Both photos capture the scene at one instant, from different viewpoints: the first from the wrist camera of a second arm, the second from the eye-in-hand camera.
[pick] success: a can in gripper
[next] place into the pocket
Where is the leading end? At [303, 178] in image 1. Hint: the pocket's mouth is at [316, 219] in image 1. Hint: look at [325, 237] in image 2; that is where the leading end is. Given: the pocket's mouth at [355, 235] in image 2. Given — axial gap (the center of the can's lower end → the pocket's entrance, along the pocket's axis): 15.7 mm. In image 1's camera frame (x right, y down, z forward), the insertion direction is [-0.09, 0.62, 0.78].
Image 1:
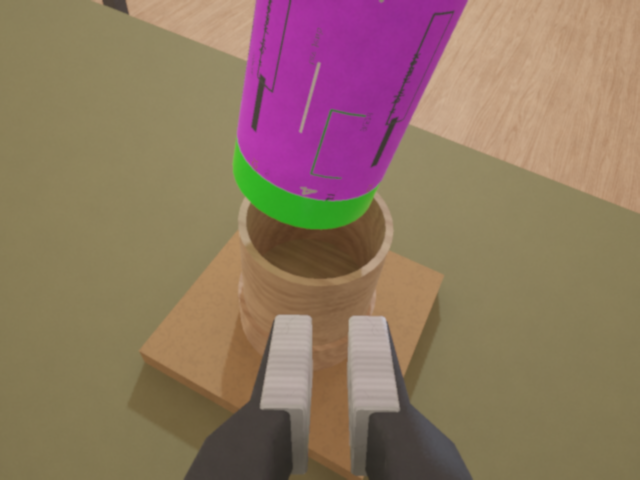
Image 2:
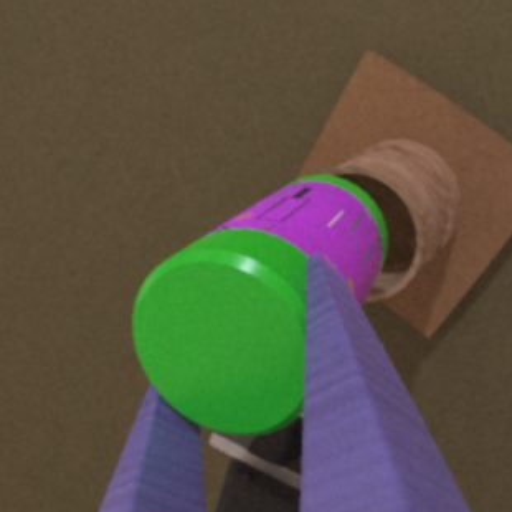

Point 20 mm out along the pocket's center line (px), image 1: [322, 176]
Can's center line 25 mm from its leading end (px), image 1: [324, 111]
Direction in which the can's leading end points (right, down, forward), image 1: [-0.24, 0.63, 0.74]
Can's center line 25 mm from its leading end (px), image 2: [305, 258]
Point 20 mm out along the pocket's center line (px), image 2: [334, 252]
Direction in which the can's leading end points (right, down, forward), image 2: [0.38, -0.38, 0.85]
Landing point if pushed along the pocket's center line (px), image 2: [342, 225]
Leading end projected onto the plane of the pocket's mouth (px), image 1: [300, 211]
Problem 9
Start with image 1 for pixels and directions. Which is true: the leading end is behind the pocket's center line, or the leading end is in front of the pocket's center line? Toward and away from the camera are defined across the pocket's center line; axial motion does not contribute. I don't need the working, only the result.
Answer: Behind
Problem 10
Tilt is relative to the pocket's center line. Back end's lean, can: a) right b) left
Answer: a
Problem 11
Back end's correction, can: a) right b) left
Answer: b
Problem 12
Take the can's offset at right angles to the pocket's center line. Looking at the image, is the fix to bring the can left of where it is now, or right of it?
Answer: The fix is to bring it right.
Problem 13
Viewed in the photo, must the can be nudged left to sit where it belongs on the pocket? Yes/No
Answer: No
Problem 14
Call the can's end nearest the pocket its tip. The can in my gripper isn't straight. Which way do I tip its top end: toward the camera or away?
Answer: Toward the camera.
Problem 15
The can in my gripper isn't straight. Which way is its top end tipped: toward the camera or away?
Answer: Away from the camera.
